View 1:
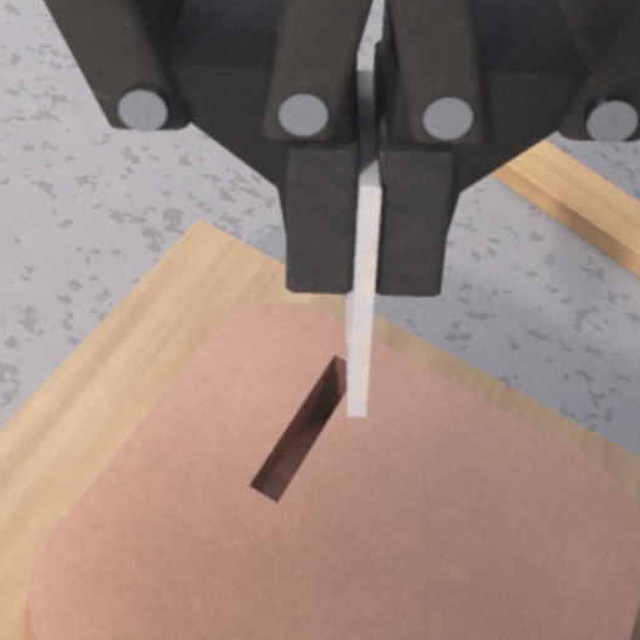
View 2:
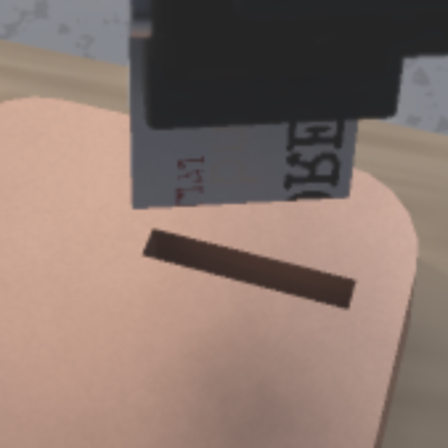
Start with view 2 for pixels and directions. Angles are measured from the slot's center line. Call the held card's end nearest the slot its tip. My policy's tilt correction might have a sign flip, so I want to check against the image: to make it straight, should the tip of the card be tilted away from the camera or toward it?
The tip should be tilted away from the camera.
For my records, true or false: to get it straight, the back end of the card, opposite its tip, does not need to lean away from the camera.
True
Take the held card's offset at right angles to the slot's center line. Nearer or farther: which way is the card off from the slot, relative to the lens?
Nearer
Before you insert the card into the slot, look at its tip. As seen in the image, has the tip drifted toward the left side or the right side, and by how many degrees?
The left side, 5 degrees
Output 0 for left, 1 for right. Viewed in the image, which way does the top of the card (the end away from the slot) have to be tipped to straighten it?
0
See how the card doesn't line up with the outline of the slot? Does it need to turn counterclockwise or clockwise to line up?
clockwise
